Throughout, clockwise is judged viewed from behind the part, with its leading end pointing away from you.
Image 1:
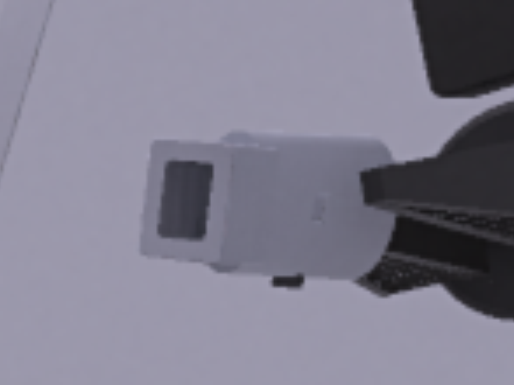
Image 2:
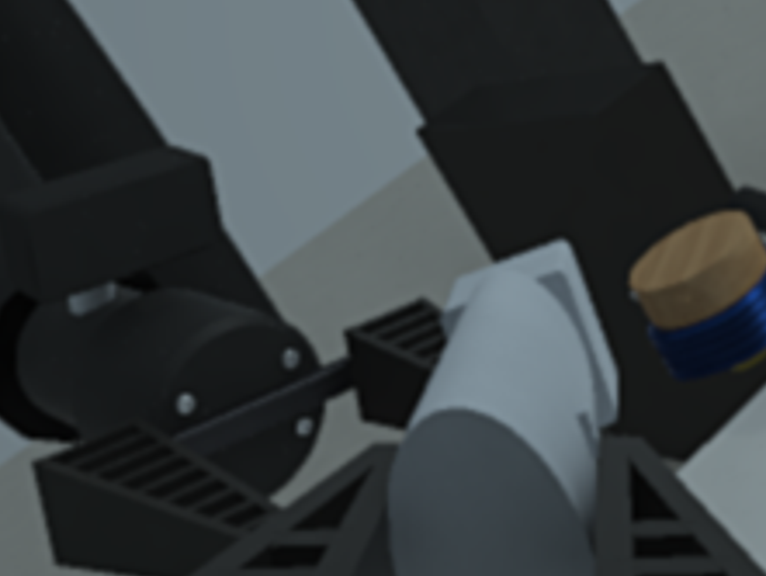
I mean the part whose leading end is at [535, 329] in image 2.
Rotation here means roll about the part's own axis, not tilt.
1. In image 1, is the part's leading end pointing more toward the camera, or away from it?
Toward

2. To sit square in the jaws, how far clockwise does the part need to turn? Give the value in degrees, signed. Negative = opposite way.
19
